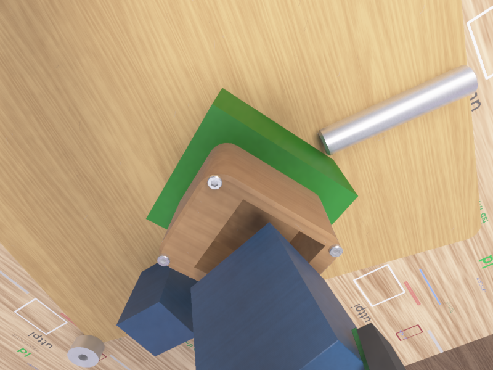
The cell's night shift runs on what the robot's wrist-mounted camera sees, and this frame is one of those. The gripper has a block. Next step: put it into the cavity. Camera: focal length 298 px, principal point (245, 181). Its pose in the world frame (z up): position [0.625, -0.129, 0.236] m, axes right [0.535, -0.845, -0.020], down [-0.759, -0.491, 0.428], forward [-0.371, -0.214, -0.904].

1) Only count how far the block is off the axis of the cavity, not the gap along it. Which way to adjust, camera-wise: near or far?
Near.

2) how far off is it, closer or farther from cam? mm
farther, 7 mm

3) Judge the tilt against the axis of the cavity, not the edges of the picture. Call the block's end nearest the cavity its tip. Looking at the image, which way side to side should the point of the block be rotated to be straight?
Right

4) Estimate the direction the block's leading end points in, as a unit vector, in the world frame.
[-0.17, 0.16, -0.97]

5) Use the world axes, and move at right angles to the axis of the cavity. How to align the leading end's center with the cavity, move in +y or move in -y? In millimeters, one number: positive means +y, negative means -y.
5

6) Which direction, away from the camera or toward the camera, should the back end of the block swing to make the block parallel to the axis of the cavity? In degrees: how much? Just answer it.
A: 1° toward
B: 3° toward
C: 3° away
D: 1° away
C

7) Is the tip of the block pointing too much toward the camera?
No

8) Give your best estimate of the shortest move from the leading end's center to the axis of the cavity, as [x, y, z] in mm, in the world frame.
[4.9, 4.6, 0.0]

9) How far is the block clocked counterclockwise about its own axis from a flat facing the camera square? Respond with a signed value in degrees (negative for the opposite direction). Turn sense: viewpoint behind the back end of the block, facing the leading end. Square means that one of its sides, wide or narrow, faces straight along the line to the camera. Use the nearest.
22

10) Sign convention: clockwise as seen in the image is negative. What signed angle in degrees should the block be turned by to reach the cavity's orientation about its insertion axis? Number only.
19

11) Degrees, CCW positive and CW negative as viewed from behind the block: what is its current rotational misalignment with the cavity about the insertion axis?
-19°

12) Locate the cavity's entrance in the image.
(258, 256)

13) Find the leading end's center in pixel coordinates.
(260, 283)

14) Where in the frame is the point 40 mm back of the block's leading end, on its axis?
(288, 354)

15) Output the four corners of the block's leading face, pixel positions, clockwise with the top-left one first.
(190, 287), (269, 221), (323, 278), (253, 335)

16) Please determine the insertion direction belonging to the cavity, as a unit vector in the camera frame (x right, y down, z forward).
[0.02, -0.43, 0.90]

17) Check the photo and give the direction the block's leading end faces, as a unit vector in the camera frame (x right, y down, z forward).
[-0.21, -0.36, 0.91]

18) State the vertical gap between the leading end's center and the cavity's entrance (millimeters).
12 mm

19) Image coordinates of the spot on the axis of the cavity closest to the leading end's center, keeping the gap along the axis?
(258, 272)

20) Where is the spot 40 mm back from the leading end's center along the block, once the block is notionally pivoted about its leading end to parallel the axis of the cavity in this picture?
(263, 361)

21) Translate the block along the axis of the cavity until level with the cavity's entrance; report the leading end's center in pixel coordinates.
(260, 266)
